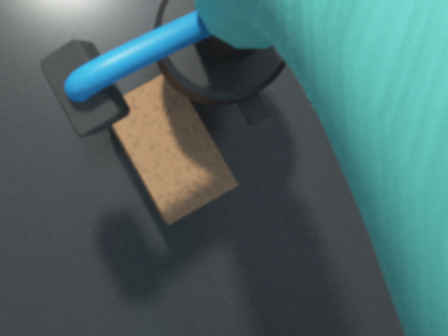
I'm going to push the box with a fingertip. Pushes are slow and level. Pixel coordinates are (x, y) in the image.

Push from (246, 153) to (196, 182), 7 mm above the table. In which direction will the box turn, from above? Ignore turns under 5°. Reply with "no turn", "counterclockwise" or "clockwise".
clockwise

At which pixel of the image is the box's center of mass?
(167, 147)
